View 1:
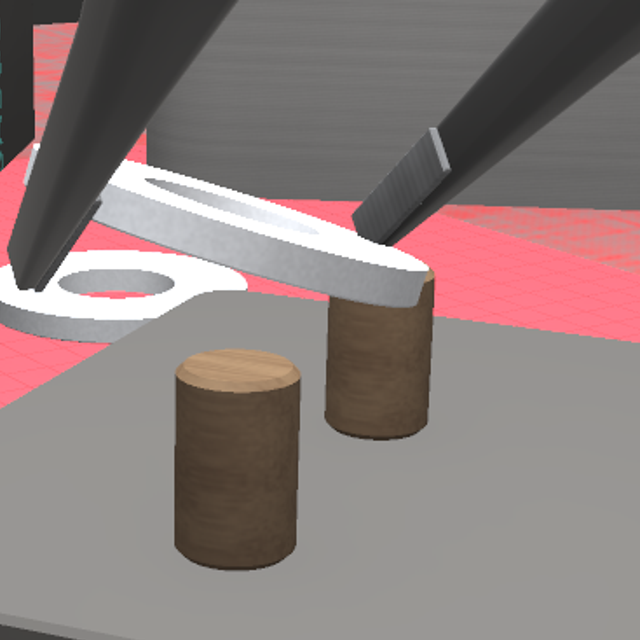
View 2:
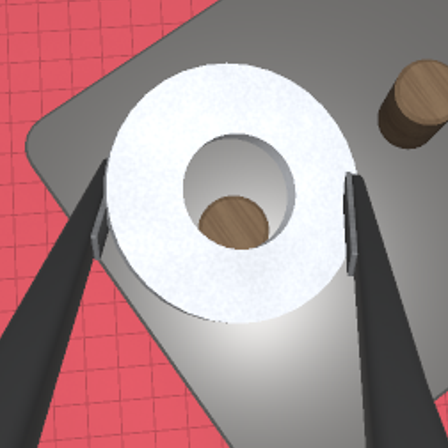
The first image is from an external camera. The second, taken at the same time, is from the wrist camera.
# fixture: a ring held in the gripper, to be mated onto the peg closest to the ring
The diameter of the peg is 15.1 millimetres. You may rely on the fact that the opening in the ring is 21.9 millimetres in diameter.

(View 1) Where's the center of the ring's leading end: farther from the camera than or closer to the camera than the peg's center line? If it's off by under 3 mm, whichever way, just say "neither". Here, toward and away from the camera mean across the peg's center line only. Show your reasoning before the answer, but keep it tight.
Lower end at (221, 243), peg at (238, 365)
Gap along the axis ≈ 13.7 mm
Pushed straight on, it lands at (219, 353)
Its miss has a component of 11.2 px farther from the camera
Scale that way ≈ 2.46 px/mm
Offset = 11.2 / 2.46 = 4.6 mm
Final answer: farther
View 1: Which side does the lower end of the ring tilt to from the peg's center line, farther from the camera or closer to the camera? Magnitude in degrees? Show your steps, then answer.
If it were straight, the ring would be seen about 76° from end-on
It's seen about 84° from end-on
Its upper end leans 84 - 76 = 8° farther from the camera, so its lower end points closer to the camera
Final answer: 8° closer
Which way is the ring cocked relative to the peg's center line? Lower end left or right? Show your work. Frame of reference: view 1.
Lower end at (221, 243)
10 mm back along its center line: (245, 162)
If it were straight, that would be at (222, 159)
The difference has a component of 23.3 px right
At about 8.49 px/mm, that's 23.3 / 8.49 = 2.7 mm
Its upper end leans asin(2.7 / 10) = 16° that way, so its lower end points left
Final answer: left
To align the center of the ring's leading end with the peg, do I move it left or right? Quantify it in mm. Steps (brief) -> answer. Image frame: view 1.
Lower end at (221, 243), peg at (238, 365)
Gap along the axis ≈ 13.7 mm
Pushed straight on, it lands at (219, 353)
Its miss has a component of 18.8 px left
Scale that way ≈ 8.31 px/mm
Offset = 18.8 / 8.31 = 2.3 mm
Final answer: 2.3 mm right
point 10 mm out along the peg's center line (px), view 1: (239, 283)
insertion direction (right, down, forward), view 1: [-0.03, 0.94, 0.35]
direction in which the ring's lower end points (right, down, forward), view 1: [-0.30, 0.94, 0.19]
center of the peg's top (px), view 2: (233, 229)
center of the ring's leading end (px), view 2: (233, 194)
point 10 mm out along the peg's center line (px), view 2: (232, 223)
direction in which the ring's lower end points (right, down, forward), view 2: [-0.34, 0.11, 0.93]
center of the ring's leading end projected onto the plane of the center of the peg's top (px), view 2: (235, 206)
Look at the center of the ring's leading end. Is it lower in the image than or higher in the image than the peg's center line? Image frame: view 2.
higher
